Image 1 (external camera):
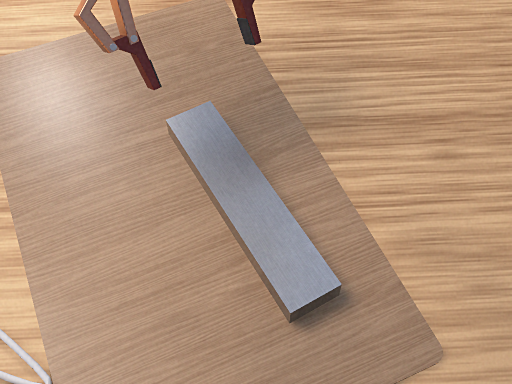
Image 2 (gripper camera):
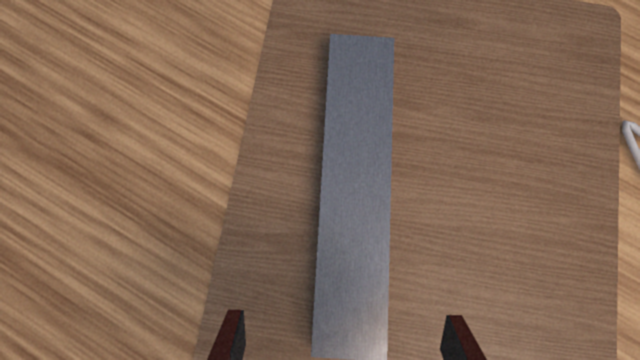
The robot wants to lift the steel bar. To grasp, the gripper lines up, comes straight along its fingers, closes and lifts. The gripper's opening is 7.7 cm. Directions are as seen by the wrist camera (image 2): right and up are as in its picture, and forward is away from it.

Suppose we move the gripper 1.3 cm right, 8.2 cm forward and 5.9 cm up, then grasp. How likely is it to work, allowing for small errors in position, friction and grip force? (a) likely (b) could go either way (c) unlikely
b

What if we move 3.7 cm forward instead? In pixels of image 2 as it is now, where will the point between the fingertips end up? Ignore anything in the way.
(339, 300)

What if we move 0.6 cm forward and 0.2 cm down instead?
(344, 329)
